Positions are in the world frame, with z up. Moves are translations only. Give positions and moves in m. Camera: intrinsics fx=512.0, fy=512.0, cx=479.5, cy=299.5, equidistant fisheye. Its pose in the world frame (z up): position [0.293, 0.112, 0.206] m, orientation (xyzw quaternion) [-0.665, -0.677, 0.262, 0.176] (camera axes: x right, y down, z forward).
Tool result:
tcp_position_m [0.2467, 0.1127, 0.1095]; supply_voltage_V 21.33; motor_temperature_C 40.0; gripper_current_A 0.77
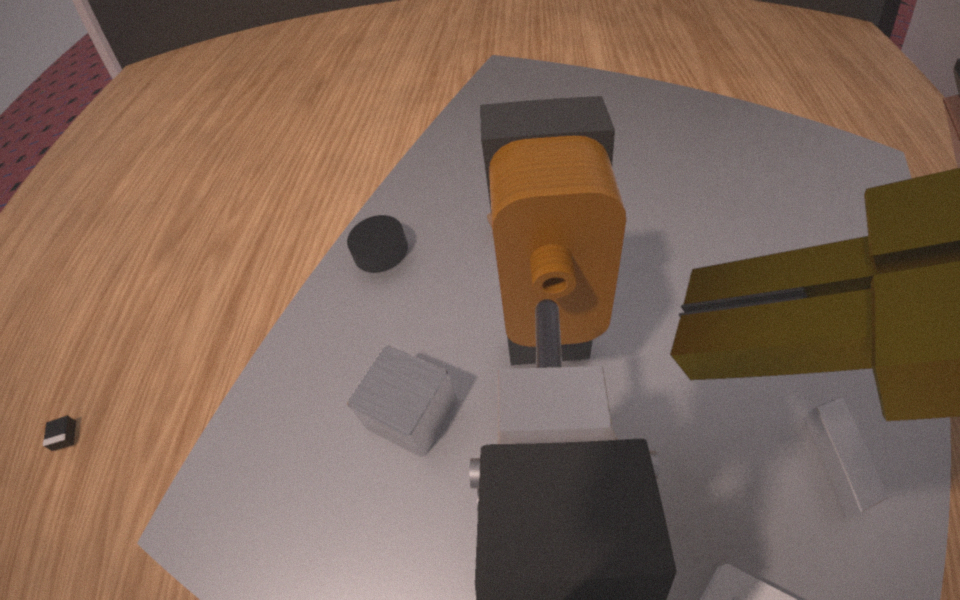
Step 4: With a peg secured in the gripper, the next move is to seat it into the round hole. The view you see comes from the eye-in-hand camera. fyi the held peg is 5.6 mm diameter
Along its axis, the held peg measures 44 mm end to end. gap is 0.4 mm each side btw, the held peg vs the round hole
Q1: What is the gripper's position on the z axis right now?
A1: 0.1095
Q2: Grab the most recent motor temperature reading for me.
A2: 40.0 C
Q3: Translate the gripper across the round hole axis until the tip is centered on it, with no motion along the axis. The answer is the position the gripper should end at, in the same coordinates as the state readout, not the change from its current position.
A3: [0.2465, 0.1158, 0.1009]
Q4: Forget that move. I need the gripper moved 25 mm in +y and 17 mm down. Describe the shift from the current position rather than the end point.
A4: [0.0000, 0.0250, -0.0170]
